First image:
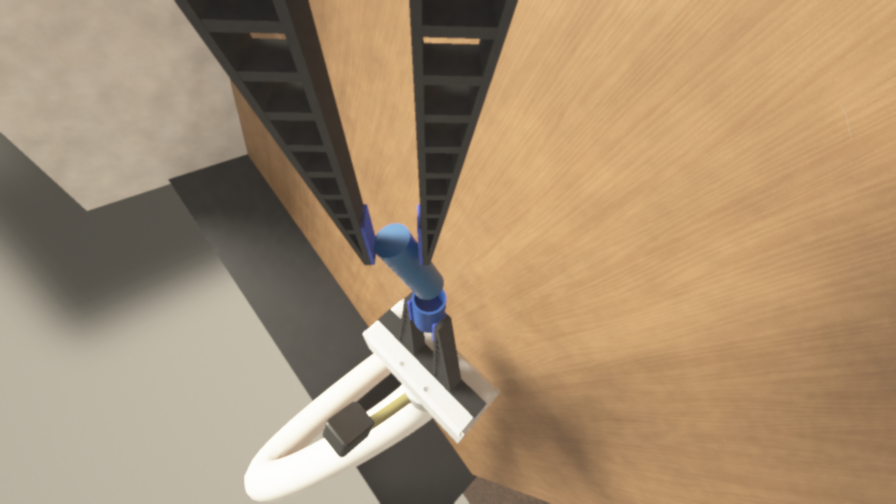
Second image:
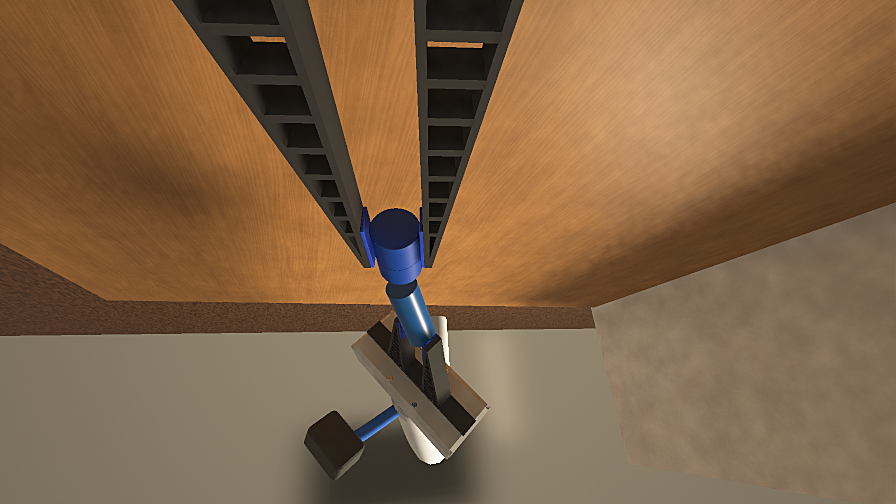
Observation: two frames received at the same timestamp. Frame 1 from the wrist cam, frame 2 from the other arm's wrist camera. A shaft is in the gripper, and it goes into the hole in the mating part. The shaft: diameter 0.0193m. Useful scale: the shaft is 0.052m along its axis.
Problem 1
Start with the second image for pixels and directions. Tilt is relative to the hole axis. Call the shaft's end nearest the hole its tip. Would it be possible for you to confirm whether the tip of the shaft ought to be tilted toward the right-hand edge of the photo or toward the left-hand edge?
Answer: It ought to be tilted toward the right-hand edge.

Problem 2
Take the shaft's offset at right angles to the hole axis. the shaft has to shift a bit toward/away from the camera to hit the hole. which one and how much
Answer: away, 1 mm

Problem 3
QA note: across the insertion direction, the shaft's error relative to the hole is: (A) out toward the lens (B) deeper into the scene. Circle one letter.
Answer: A

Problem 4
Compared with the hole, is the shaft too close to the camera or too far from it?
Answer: Too close

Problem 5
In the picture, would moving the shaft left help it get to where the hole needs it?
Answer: No

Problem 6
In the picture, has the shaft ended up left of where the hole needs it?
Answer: Yes

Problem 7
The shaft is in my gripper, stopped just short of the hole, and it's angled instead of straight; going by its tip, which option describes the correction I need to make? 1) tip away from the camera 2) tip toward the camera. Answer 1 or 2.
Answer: 2
